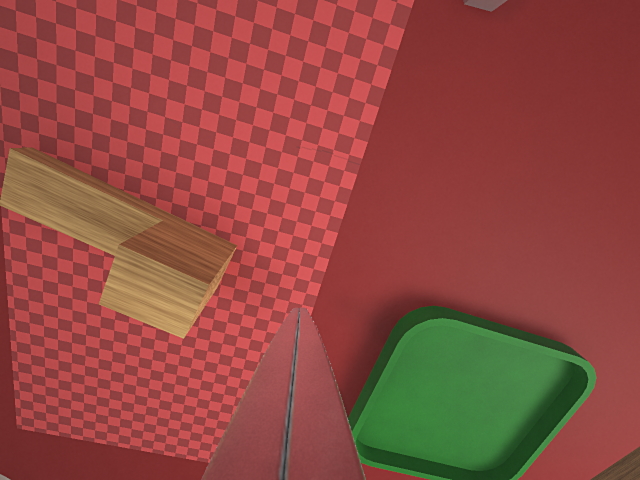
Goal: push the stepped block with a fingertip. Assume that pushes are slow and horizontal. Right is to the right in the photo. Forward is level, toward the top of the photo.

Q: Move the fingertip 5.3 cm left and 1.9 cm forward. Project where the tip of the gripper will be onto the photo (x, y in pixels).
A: (200, 281)

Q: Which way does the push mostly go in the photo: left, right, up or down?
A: left

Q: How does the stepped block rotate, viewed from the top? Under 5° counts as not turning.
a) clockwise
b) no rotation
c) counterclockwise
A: b

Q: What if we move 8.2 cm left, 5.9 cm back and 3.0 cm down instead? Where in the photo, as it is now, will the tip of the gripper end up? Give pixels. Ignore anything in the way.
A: (190, 358)

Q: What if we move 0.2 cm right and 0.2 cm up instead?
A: (303, 313)
